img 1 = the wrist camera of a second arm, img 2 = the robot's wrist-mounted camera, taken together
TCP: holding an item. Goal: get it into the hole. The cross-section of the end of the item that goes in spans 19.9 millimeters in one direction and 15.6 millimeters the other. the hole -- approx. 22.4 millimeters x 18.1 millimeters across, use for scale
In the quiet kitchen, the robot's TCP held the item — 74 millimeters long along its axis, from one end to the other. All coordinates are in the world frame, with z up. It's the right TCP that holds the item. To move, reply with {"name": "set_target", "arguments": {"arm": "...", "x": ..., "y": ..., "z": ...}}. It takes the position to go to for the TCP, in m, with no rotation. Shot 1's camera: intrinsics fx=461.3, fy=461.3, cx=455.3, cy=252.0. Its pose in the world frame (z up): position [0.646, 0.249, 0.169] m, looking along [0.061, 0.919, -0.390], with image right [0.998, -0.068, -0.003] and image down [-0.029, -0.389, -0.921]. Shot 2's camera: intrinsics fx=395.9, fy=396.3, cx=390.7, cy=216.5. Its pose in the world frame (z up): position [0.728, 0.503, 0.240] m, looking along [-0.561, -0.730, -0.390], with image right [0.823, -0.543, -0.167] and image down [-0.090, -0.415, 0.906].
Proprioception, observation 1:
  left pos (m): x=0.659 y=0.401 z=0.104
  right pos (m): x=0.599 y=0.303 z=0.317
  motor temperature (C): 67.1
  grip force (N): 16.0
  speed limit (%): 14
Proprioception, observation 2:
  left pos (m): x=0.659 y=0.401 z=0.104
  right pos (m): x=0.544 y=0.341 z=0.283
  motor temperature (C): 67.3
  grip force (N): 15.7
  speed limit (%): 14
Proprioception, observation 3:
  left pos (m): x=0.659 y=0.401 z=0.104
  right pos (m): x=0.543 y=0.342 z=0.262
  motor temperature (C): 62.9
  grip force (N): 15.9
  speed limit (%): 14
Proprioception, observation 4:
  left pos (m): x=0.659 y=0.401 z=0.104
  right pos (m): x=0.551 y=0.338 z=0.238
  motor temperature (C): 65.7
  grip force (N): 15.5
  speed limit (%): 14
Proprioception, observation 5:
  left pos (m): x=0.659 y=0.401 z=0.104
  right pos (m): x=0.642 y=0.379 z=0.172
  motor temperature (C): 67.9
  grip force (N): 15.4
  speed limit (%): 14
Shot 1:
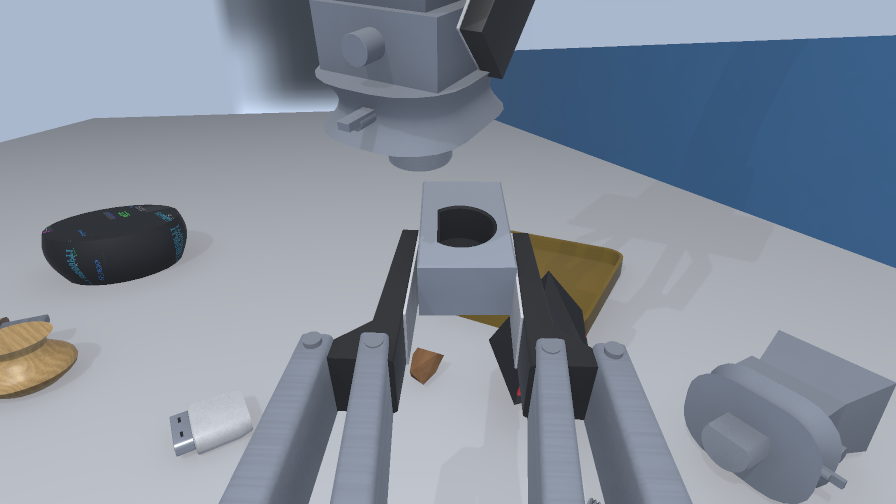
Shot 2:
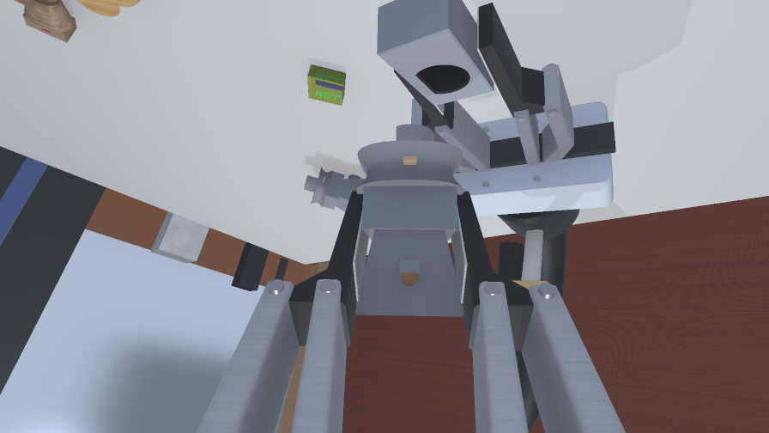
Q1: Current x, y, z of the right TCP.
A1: x=0.642 y=0.379 z=0.172

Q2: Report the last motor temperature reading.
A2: 67.9 C

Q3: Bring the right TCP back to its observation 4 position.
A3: {"name": "set_target", "arguments": {"arm": "right", "x": 0.551, "y": 0.338, "z": 0.238}}
